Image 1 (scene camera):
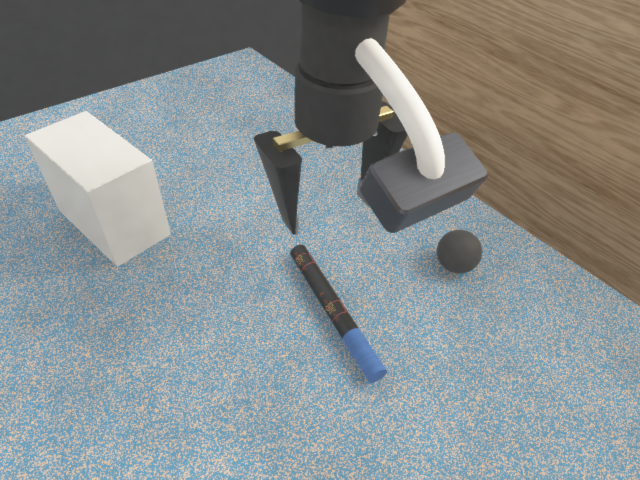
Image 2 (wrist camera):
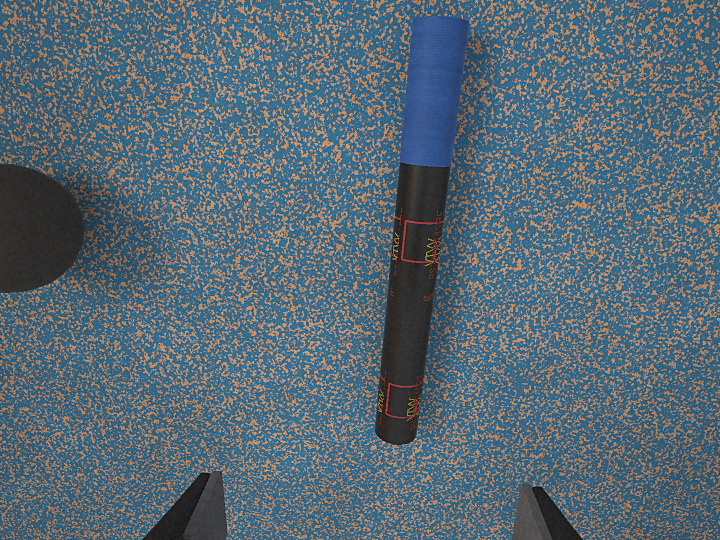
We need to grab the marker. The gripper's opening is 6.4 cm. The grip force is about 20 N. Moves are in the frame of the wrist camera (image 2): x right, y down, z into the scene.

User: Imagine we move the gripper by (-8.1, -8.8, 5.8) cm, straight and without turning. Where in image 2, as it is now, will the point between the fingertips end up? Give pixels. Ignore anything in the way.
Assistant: (129, 166)

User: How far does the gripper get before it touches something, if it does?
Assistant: About 9.3 cm

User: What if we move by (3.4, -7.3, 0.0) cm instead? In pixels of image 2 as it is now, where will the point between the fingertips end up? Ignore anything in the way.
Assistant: (522, 178)

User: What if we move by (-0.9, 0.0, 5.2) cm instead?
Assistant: (338, 430)
